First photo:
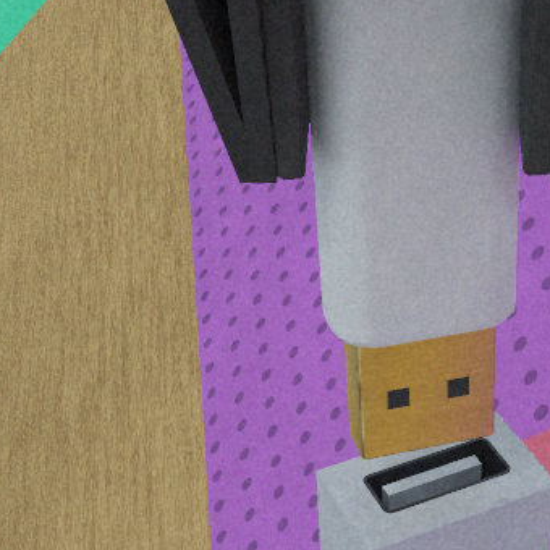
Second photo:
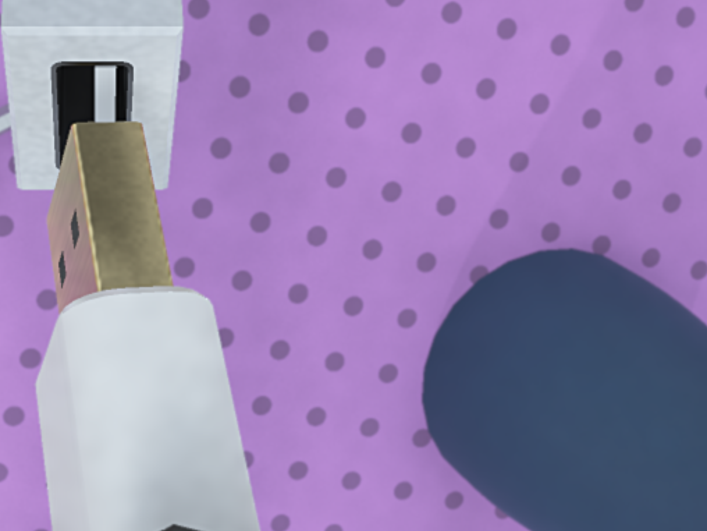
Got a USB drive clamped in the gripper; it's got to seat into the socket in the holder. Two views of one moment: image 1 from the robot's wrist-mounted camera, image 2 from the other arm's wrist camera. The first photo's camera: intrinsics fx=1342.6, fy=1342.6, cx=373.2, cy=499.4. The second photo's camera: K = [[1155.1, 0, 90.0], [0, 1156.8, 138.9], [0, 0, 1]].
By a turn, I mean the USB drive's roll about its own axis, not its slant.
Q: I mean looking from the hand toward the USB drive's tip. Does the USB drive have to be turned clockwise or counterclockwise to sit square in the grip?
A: Clockwise
